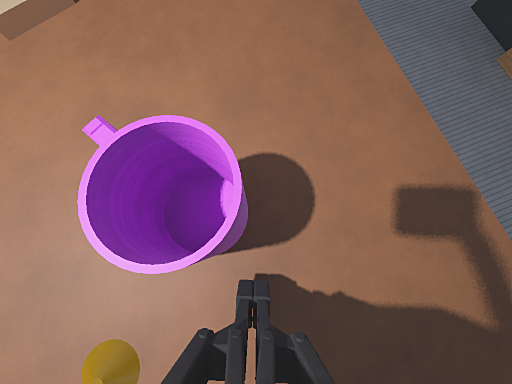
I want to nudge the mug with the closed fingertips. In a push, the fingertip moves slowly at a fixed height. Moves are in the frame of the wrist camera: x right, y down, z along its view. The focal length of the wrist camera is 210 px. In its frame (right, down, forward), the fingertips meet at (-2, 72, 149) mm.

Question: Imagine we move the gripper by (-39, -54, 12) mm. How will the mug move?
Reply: It slides along with almost no turn.

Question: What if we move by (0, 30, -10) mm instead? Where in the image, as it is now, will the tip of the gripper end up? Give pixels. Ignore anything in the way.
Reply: (253, 346)

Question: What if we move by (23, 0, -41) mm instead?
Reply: (297, 333)
